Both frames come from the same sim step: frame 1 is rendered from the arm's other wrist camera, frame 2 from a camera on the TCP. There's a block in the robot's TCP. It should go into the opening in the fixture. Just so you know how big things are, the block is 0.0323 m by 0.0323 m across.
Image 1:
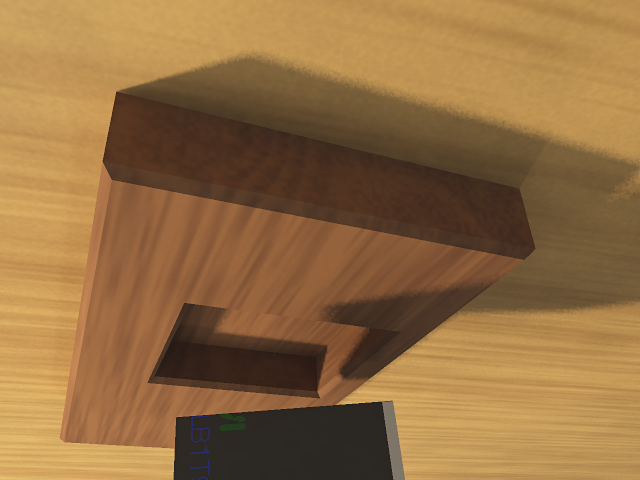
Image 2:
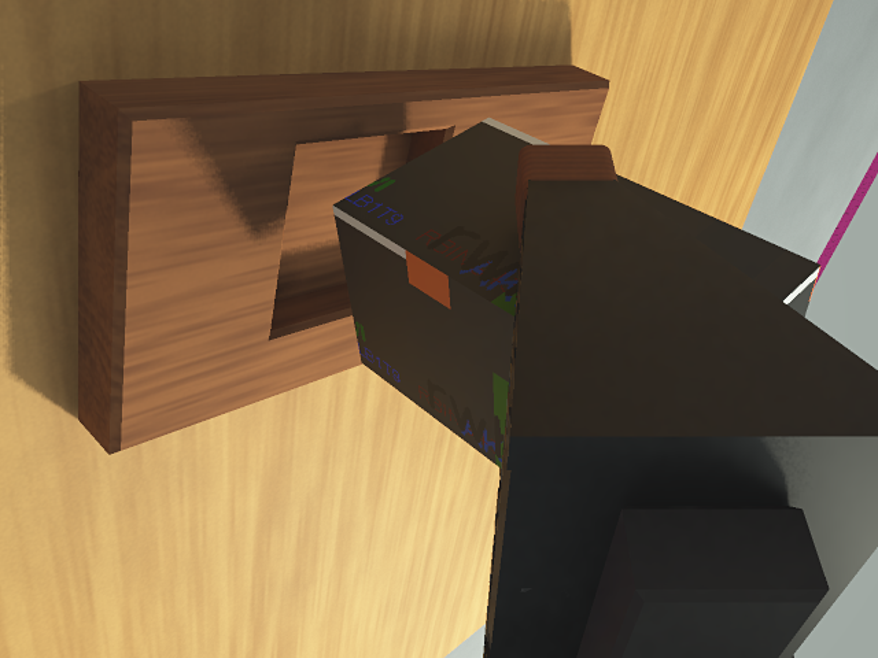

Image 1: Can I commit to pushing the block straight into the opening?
Not yet. Tilt the block's back end 3 degrees left, pivoting on its tip. Turn it 20 degrees clockwise, as seen from its back end. Move the block 4.1 mm left and 1.3 mm towards the camera. Then push it straight in.
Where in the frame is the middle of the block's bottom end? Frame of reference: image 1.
[287, 438]
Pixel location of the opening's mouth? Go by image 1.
[264, 359]
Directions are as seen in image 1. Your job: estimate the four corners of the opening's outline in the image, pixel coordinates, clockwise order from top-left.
[190, 306], [391, 333], [317, 396], [153, 381]
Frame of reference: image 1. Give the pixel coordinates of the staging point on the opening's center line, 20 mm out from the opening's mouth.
[263, 475]
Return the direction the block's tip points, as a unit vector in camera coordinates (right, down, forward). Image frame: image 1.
[-0.09, -0.83, 0.54]
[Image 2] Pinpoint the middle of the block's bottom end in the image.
[423, 242]
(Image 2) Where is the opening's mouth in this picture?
[364, 230]
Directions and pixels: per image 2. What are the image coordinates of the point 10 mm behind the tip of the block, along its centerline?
[465, 268]
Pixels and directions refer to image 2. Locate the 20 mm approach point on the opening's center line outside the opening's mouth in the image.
[443, 282]
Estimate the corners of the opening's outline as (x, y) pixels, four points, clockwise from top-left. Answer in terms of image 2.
[300, 147], [450, 131], [412, 293], [274, 334]
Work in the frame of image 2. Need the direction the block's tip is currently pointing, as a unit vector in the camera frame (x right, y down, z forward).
[-0.69, -0.46, 0.56]
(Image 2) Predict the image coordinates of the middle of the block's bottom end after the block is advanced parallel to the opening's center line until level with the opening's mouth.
[368, 208]
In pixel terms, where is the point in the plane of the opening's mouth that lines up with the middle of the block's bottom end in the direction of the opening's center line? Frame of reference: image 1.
[287, 361]
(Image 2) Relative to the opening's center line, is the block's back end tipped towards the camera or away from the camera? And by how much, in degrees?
3 degrees towards
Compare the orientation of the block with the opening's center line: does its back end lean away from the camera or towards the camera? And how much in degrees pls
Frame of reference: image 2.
3 degrees towards
